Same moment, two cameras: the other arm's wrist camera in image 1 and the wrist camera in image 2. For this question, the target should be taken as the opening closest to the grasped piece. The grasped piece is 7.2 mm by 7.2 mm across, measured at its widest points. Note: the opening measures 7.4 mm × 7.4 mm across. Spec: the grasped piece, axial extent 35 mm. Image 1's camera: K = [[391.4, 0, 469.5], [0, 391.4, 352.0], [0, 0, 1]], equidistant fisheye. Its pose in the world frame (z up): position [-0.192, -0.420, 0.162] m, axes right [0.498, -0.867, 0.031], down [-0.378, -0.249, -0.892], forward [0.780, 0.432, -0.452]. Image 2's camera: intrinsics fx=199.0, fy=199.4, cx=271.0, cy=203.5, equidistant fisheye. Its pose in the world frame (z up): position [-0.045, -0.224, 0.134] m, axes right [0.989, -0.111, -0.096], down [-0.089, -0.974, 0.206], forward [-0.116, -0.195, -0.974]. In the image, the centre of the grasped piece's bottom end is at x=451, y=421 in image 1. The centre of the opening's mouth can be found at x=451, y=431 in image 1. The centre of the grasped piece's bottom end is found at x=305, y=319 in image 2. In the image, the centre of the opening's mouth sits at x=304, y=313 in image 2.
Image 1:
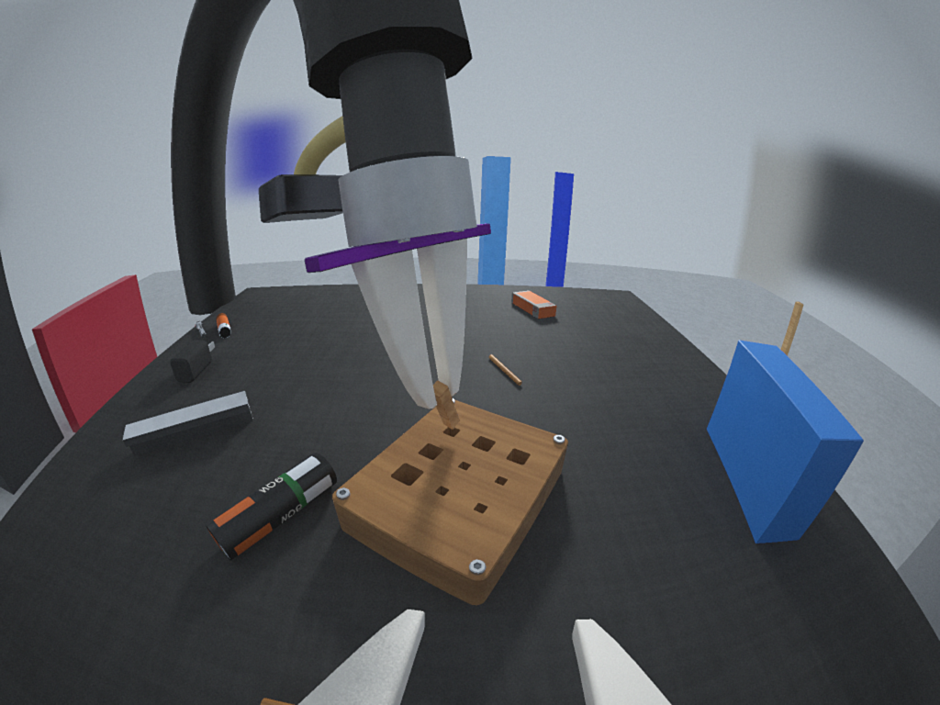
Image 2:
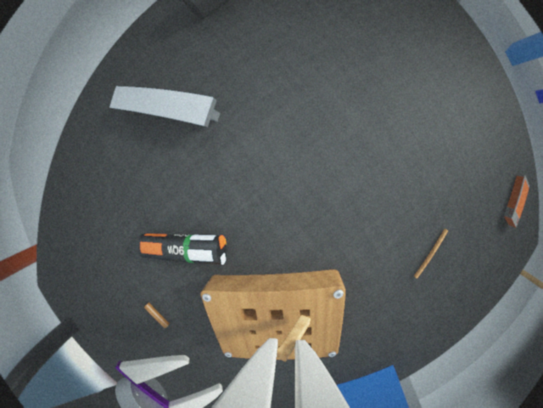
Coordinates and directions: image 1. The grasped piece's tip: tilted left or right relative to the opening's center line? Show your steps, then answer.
Tip at x=451, y=421
30 mm back along its center line: x=440, y=393
If it were straight, that would be at x=451, y=375
The difference has a component of 11.1 px left
At about 1.98 px/mm, that's 11.1 / 1.98 = 5.6 mm
Its rear end leans asin(5.6 / 30) = 11° that way, so its tip points right
=> Right
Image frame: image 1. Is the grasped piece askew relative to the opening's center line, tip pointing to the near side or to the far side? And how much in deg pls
25° to the far side
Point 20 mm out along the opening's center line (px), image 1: x=451, y=402
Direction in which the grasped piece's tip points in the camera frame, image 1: [0.14, 0.61, 0.78]
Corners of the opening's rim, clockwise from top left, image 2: x=299, y=310, x=309, y=309, x=309, y=316, x=299, y=317
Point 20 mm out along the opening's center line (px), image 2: x=305, y=333
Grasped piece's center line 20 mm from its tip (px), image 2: x=292, y=340
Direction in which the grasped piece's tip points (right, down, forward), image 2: [0.52, -0.28, 0.81]
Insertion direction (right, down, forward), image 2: [0.10, -0.21, 0.97]
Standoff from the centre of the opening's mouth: 6.7 mm
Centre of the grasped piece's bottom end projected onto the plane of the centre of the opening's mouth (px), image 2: x=304, y=313
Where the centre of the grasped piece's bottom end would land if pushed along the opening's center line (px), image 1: x=451, y=431
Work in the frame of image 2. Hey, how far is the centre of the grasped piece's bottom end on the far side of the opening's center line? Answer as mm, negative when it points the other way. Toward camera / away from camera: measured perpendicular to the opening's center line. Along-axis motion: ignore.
0.0
